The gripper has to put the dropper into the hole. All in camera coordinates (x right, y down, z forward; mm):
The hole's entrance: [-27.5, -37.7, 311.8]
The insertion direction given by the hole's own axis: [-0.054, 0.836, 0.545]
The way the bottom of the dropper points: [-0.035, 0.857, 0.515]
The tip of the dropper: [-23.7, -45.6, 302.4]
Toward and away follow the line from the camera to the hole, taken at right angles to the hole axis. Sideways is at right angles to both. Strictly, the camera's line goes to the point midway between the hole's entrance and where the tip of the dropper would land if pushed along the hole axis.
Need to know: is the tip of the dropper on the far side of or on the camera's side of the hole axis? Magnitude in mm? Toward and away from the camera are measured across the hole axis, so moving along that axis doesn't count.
3.8 mm to the camera's side
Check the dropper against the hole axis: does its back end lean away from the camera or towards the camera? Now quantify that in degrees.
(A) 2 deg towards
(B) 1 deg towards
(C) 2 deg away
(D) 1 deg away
C
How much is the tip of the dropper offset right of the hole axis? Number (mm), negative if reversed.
3.0
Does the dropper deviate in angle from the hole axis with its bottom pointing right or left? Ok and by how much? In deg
1 deg right
